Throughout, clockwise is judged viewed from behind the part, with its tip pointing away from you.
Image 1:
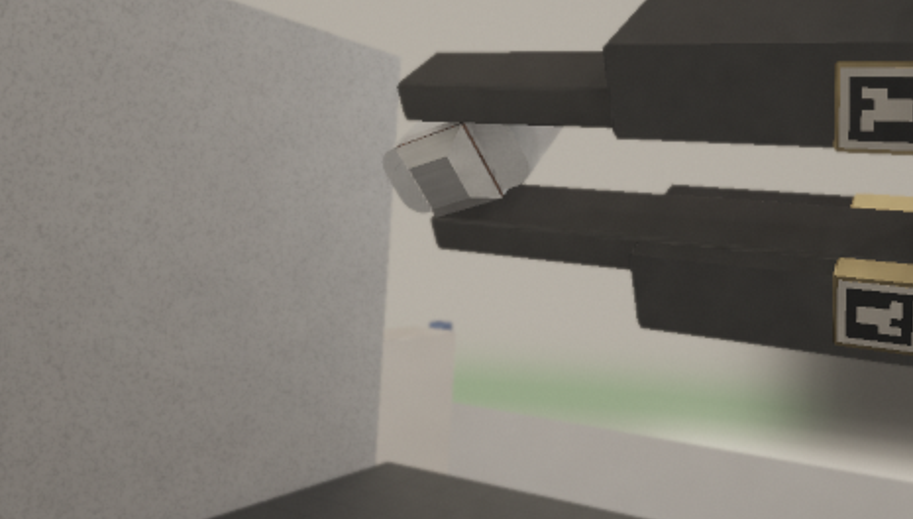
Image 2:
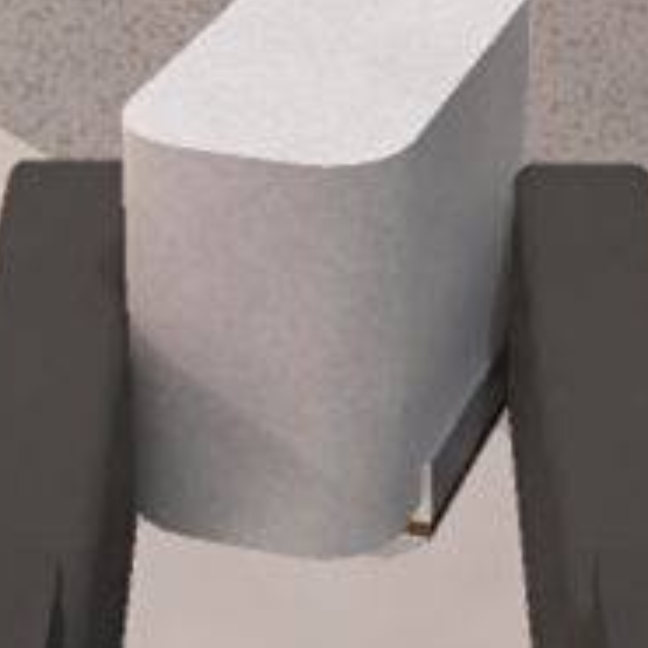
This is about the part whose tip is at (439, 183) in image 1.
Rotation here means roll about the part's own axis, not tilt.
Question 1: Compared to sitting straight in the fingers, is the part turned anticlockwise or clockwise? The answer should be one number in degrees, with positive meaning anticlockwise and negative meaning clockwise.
-19

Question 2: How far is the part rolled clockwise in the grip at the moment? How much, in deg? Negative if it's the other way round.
+19
